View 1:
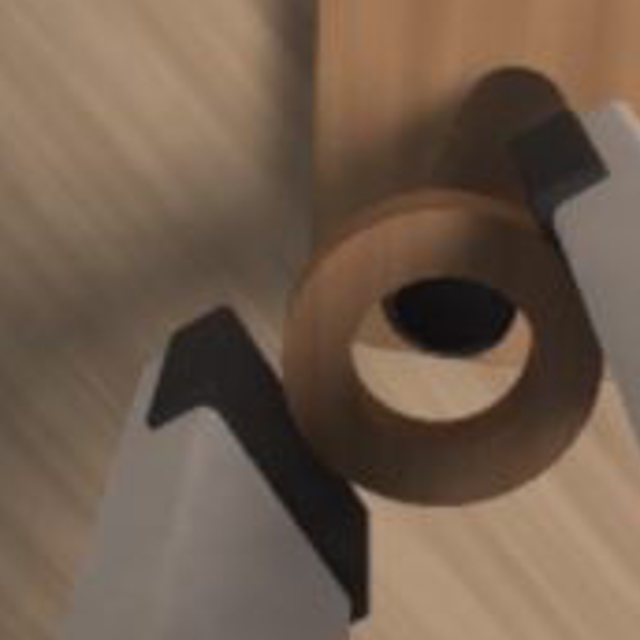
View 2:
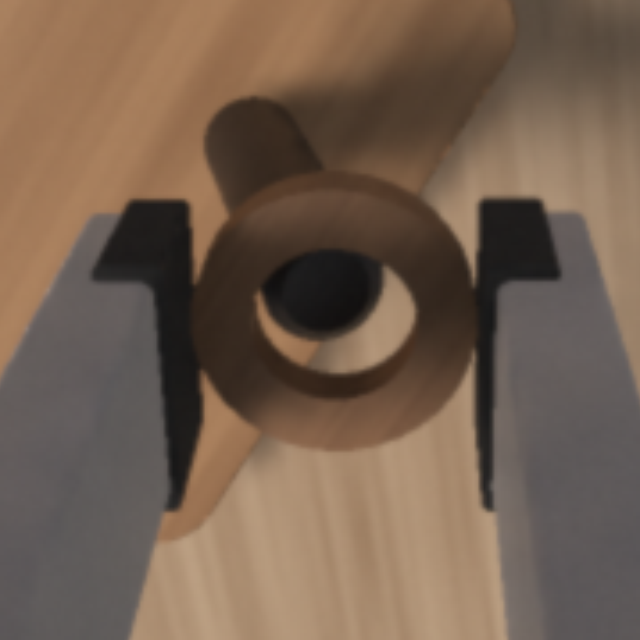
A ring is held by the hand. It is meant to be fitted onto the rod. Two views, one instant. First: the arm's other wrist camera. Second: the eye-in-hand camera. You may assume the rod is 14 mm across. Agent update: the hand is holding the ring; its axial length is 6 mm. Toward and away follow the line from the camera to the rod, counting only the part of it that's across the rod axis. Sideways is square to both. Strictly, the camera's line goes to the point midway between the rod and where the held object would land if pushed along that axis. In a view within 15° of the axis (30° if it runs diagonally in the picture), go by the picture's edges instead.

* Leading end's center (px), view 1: (440, 338)
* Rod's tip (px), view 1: (444, 307)
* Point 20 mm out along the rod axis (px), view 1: (405, 410)
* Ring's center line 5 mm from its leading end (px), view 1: (442, 358)
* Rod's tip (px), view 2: (326, 291)
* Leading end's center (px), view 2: (336, 301)
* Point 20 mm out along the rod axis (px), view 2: (367, 370)
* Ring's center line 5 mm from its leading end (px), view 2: (334, 320)
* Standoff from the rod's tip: 4.9 mm
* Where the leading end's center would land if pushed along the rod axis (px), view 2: (327, 283)
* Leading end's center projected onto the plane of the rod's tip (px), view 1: (448, 315)

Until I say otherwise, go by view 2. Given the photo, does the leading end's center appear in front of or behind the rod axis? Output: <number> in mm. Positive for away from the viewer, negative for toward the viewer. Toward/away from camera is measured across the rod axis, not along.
-0.8

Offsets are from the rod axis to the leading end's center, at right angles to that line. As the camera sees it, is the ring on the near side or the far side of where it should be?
the near side

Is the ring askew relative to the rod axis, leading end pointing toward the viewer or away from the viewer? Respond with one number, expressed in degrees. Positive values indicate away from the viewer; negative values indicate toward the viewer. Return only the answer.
6

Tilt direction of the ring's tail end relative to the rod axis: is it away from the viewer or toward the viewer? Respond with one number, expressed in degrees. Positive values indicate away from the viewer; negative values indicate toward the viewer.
-6

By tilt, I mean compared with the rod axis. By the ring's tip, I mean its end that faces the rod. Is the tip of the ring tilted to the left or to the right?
The tip is tilted to the right.

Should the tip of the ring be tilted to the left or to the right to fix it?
The tip should be tilted to the left.

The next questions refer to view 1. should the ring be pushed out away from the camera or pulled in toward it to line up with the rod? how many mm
pulled in toward the camera, 0.7 mm
